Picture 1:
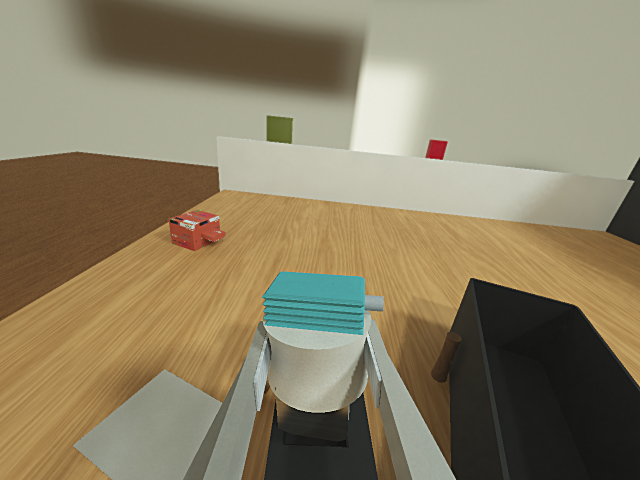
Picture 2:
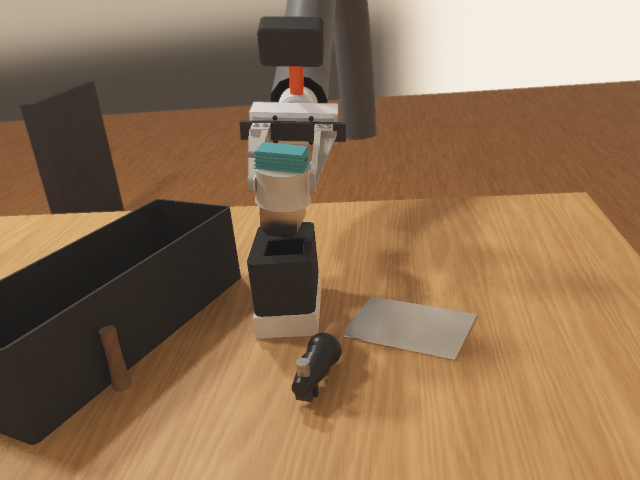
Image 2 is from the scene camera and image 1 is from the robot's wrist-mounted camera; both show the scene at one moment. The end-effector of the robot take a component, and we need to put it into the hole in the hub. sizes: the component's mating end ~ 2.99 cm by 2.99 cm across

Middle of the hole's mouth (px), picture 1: x=315, y=412
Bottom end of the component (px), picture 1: x=318, y=415
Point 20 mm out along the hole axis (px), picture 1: x=319, y=386
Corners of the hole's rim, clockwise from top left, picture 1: x=289, y=384, x=341, y=387, x=346, y=445, x=284, y=442
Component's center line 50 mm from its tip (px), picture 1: x=317, y=329
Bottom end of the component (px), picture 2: x=283, y=230
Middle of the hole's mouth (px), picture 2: x=284, y=246
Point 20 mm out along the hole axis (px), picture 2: x=281, y=223
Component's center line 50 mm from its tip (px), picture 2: x=282, y=174
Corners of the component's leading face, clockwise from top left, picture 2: x=274, y=223, x=299, y=226, x=293, y=238, x=267, y=235
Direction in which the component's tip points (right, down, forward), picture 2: [-0.01, 0.86, 0.50]
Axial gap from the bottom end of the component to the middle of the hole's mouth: 10.3 mm
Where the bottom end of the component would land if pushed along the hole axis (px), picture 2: x=285, y=242
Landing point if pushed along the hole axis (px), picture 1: x=316, y=428
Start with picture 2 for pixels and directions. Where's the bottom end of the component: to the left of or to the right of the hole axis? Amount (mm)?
Right, 0.8 mm
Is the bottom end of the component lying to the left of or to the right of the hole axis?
Right
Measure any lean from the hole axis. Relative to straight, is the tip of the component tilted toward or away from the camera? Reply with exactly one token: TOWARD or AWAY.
AWAY
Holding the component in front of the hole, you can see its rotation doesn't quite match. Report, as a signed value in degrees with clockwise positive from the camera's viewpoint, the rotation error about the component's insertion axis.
+10 degrees
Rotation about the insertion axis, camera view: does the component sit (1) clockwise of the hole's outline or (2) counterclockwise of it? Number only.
1
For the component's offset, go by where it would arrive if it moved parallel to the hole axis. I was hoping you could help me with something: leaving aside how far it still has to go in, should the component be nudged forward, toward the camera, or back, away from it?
forward
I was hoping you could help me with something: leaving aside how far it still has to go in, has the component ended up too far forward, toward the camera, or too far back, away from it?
back
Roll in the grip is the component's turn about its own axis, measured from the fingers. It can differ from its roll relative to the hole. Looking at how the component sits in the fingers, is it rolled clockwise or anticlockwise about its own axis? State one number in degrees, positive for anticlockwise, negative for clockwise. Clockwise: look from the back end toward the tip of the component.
-10
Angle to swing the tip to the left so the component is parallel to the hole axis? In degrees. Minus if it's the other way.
-5
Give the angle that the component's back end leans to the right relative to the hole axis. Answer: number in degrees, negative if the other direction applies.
5
